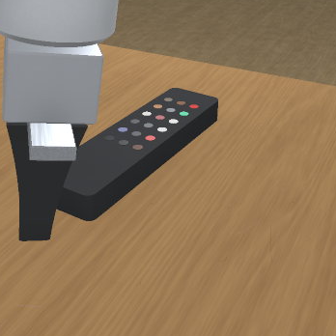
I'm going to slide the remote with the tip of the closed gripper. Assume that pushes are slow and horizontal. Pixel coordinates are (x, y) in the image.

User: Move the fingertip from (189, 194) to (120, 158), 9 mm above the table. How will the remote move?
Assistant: It slides, and turns clockwise by about 15° (seen from above).
